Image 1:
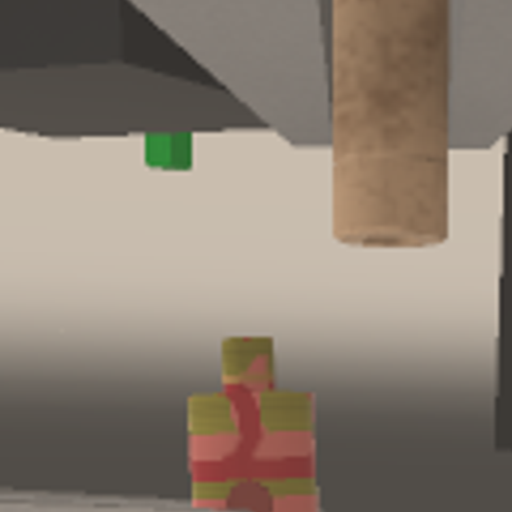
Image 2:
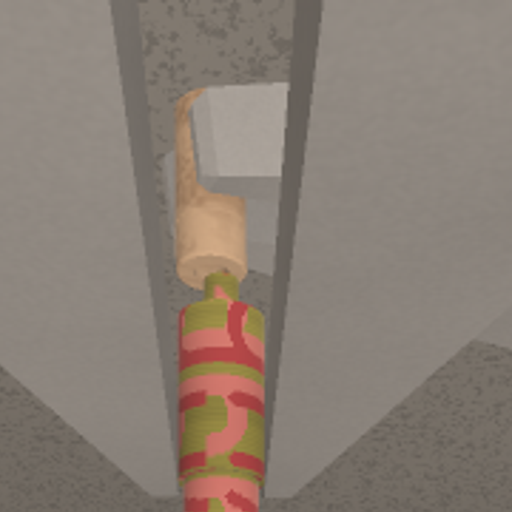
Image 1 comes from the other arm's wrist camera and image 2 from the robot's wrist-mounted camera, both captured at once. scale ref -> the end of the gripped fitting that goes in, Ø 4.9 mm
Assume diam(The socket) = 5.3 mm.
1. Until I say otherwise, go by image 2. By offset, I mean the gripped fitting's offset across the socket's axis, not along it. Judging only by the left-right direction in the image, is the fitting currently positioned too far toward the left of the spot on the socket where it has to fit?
No
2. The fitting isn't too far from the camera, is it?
No, it isn't.
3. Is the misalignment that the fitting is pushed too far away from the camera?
No
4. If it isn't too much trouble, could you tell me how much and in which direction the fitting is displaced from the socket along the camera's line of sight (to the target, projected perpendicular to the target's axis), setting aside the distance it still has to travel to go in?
13.8 mm toward the camera
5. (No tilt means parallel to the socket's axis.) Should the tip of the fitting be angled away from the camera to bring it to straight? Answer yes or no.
yes
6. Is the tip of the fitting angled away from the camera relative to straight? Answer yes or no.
no
